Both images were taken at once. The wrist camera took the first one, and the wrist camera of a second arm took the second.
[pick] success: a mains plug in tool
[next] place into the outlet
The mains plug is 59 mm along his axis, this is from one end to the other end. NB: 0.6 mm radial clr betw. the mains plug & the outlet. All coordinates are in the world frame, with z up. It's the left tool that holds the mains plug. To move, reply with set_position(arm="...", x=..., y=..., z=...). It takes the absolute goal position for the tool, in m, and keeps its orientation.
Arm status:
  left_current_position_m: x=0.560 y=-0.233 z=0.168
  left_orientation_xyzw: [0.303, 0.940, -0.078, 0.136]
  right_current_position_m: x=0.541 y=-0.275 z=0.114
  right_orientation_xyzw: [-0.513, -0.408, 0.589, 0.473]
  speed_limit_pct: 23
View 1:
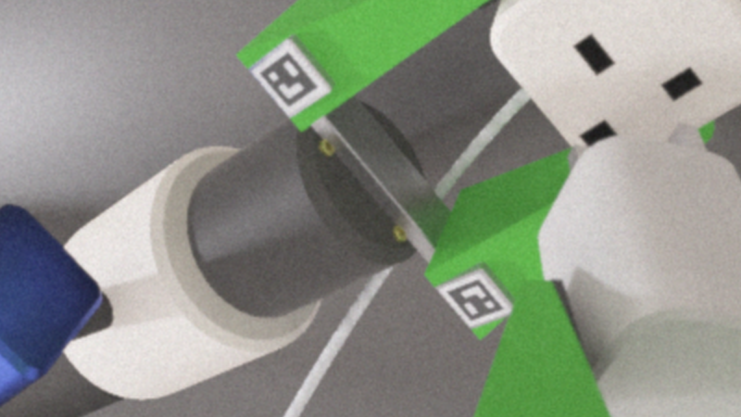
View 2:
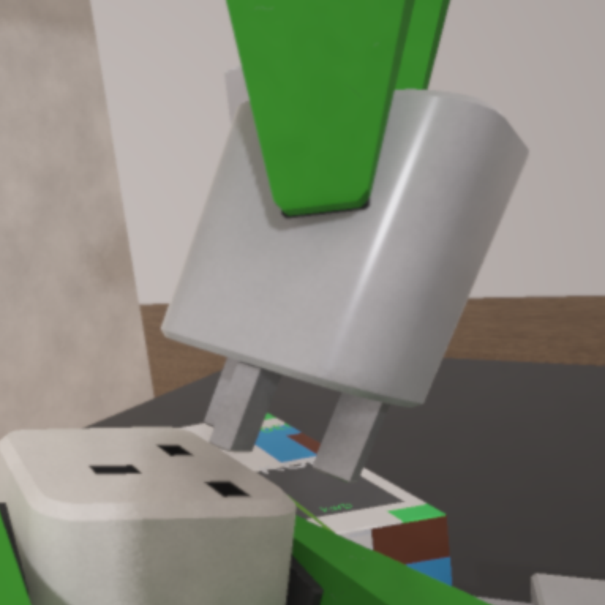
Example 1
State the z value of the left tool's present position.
0.168 m
